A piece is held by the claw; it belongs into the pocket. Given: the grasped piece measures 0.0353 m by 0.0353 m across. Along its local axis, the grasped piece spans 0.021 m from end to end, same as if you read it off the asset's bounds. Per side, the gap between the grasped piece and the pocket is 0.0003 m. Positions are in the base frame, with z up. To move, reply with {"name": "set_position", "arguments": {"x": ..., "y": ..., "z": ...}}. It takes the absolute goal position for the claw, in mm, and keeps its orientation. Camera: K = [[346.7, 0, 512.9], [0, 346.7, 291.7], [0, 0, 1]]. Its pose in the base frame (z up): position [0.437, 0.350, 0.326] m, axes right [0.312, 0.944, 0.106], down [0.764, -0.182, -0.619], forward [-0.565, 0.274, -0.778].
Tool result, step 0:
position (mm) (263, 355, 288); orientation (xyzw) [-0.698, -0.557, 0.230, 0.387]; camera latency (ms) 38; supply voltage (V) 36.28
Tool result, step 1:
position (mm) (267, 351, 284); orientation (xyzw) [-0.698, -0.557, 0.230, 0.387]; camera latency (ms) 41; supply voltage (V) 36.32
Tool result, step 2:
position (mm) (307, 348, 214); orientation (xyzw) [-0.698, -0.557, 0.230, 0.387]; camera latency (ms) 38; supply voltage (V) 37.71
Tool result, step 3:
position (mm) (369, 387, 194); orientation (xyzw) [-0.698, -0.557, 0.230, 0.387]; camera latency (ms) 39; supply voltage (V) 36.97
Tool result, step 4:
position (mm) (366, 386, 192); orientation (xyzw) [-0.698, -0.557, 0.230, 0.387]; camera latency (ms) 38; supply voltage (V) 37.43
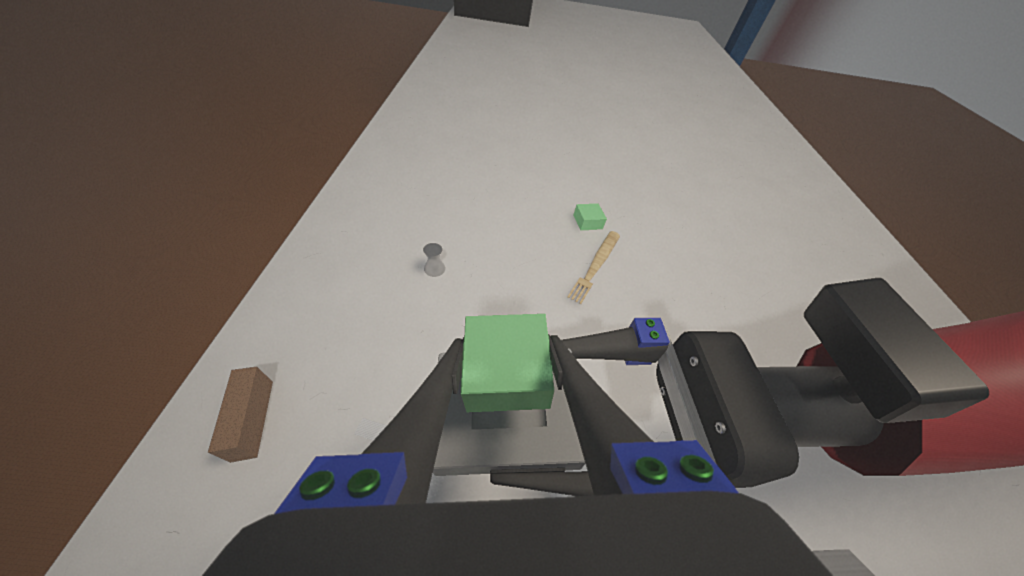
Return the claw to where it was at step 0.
{"name": "set_position", "arguments": {"x": 263, "y": 355, "z": 288}}

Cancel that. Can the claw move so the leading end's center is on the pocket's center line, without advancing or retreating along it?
{"name": "set_position", "arguments": {"x": 366, "y": 386, "z": 192}}
